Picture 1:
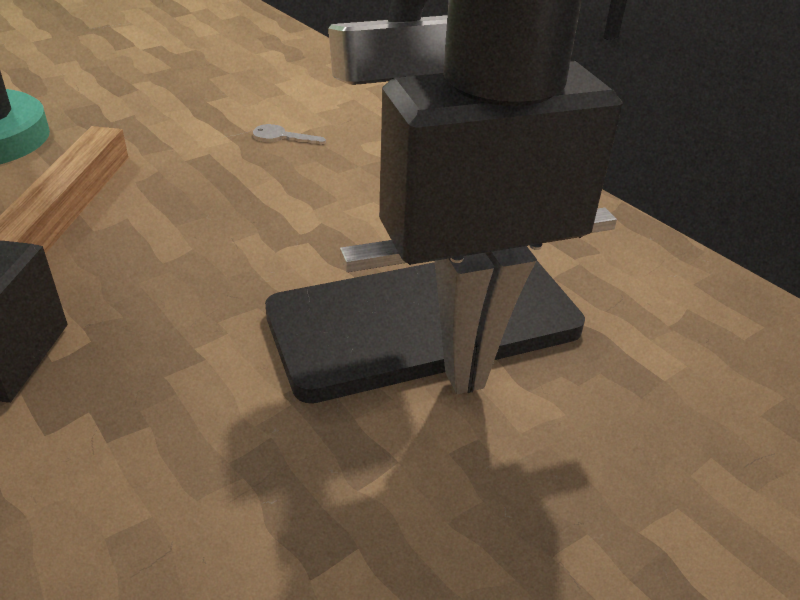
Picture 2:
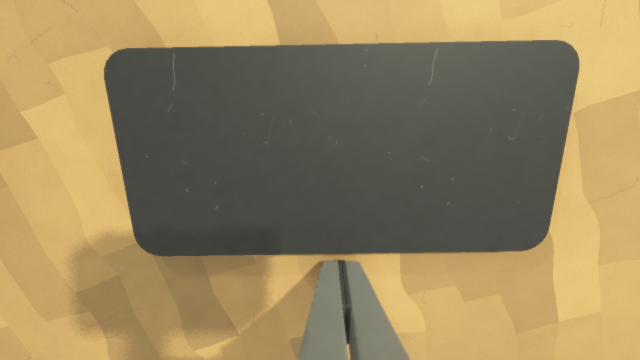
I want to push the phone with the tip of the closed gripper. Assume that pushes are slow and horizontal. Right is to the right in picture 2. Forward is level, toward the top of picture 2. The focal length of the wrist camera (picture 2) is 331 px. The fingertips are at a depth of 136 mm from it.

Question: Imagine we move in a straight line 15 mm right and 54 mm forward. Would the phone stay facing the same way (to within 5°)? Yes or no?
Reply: No

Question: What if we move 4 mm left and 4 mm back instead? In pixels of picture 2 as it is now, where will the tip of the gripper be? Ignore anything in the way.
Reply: [330, 284]

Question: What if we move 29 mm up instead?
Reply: [345, 324]

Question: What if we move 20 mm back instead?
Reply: [340, 316]
